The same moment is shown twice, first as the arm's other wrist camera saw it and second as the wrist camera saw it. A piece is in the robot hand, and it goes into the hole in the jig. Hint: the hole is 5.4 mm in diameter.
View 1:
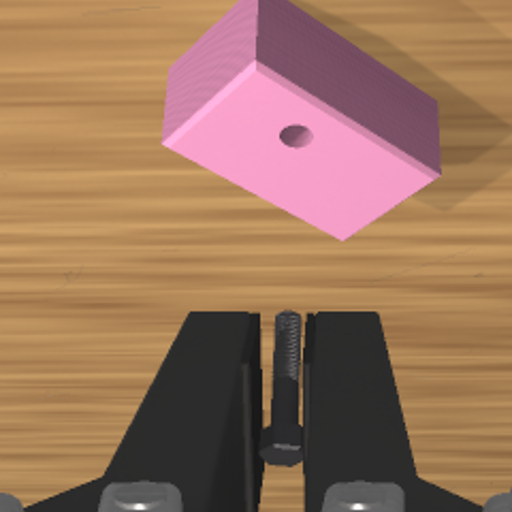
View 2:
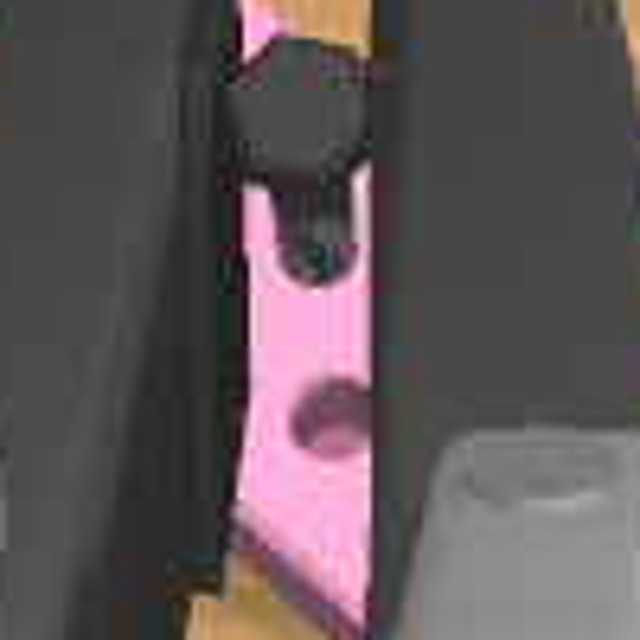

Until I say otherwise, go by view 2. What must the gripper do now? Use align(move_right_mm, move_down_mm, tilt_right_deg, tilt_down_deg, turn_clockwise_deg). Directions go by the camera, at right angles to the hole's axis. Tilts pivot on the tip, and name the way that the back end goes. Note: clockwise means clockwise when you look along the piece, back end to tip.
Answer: align(-0.5, 0.0, 0, 0, 0)
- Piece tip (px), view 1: x=288, y=317
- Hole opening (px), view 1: x=296, y=136
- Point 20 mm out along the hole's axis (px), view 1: x=293, y=238
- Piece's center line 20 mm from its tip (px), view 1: x=283, y=441
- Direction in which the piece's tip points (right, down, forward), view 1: [0.01, -0.88, 0.48]
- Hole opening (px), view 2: x=332, y=417
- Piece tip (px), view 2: x=317, y=251
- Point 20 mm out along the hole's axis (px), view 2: x=319, y=327
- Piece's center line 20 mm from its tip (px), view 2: x=303, y=121
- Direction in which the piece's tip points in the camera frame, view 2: [-0.01, 0.30, 0.95]
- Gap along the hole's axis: 34 mm
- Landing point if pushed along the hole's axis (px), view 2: x=340, y=417
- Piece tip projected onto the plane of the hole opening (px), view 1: x=293, y=136
